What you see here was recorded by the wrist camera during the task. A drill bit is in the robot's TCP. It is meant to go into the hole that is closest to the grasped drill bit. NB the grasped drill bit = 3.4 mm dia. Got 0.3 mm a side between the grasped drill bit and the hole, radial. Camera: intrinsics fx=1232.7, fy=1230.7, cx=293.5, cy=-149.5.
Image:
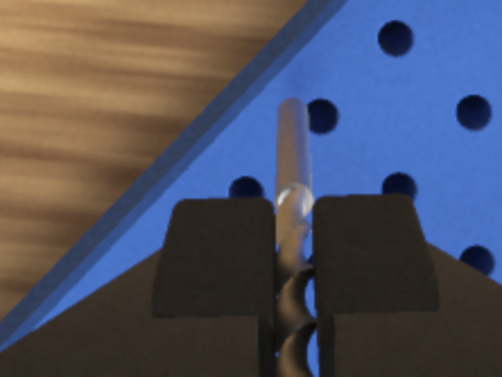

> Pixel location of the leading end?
(292, 111)

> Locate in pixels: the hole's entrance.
(320, 116)

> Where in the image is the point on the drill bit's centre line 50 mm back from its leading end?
(295, 332)

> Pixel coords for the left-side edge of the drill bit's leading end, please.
(276, 111)

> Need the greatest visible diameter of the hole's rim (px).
36 px

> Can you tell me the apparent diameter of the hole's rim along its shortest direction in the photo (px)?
35 px

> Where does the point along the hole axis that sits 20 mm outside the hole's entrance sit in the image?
(326, 169)

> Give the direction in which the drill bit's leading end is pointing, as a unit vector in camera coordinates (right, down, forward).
[-0.01, -0.10, 1.00]

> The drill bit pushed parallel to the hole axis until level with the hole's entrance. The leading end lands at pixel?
(292, 102)

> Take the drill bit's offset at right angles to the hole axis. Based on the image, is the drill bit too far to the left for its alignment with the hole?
Yes

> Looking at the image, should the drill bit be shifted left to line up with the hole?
No

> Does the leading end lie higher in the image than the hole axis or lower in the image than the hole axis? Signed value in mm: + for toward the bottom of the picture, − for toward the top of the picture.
-1.6

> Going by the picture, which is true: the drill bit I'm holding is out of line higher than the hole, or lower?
higher

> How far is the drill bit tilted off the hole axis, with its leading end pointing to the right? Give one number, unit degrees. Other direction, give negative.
0

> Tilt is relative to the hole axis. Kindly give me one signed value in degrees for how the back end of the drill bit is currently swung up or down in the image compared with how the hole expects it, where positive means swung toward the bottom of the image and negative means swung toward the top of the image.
+3°

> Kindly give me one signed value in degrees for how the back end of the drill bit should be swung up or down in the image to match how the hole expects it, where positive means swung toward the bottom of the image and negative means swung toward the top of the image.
-3°
